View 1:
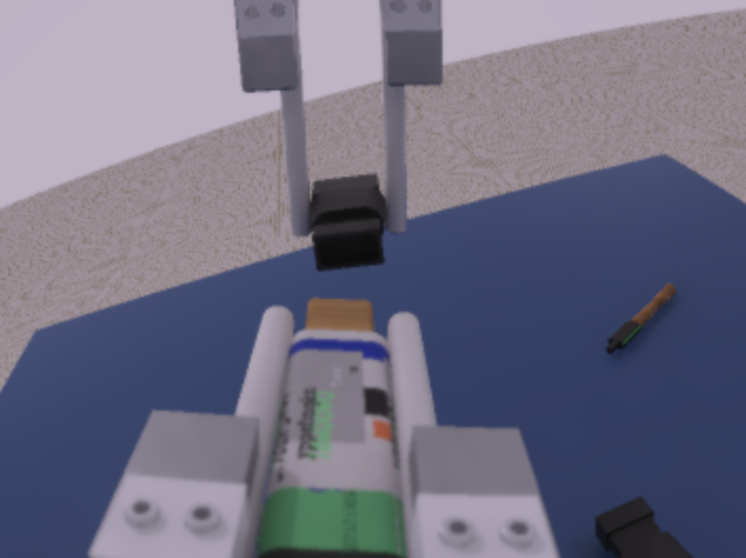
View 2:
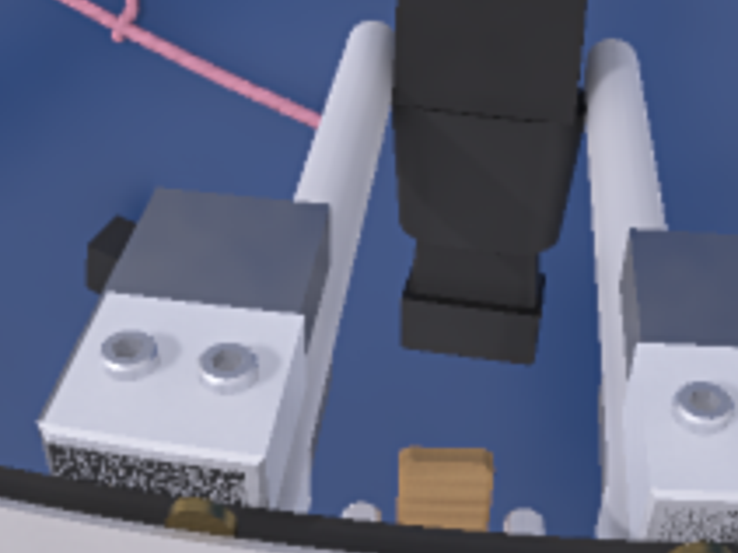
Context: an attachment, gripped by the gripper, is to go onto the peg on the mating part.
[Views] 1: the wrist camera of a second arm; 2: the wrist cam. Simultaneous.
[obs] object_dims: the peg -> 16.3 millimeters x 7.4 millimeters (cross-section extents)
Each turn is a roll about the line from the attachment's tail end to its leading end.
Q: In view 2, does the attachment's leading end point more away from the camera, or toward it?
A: Away
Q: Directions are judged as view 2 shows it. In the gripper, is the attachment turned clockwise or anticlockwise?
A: Clockwise
